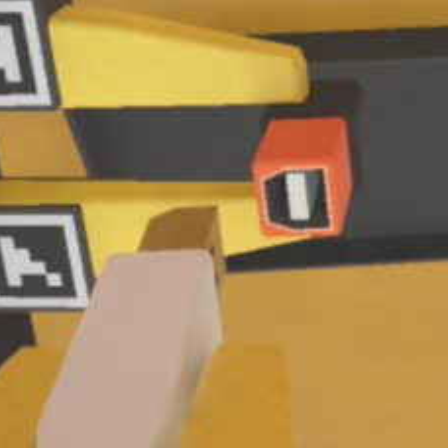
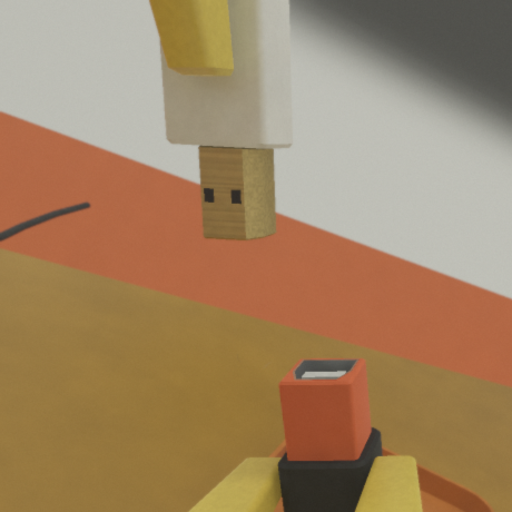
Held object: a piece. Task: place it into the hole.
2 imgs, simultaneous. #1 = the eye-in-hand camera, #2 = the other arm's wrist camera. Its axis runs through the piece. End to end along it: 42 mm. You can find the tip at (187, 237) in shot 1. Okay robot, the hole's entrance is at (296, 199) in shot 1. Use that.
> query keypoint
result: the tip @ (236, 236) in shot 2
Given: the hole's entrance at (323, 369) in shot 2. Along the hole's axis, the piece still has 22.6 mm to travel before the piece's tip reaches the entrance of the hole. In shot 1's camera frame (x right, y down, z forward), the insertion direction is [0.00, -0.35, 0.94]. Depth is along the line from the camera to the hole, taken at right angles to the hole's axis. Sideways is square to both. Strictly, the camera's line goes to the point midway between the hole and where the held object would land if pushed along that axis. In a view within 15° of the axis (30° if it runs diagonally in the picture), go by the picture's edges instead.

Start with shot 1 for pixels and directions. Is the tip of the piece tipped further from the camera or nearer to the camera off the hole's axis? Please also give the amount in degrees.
nearer, 1.6°

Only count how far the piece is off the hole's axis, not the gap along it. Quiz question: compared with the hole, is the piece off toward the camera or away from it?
Toward it

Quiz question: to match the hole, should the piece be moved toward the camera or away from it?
Away from it

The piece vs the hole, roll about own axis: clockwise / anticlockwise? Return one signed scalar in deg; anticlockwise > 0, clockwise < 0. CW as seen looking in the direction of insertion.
-1.6

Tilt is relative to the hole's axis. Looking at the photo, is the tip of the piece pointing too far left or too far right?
It's pointing too far left.
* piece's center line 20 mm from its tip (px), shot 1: (151, 354)
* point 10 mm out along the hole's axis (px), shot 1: (283, 238)
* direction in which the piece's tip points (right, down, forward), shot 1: [-0.06, -0.40, 0.91]
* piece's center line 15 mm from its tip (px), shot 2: (231, 122)
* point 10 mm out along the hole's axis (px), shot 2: (317, 308)
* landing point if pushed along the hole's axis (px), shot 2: (257, 389)
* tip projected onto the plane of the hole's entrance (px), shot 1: (230, 148)

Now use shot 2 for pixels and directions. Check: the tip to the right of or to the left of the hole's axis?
left

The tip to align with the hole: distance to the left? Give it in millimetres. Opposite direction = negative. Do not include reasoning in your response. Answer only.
-9.7

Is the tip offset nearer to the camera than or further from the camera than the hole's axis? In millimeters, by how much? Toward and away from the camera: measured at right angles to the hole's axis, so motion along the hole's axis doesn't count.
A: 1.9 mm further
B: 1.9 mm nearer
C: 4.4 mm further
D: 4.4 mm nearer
D

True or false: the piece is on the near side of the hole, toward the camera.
True
